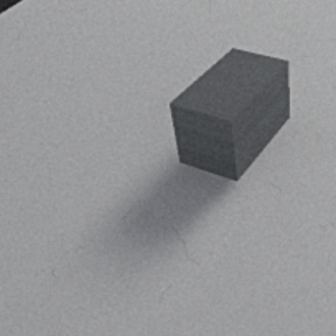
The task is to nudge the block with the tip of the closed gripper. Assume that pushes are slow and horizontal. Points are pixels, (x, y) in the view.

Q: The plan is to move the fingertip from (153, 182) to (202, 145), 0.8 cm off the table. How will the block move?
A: It slides along with almost no turn.
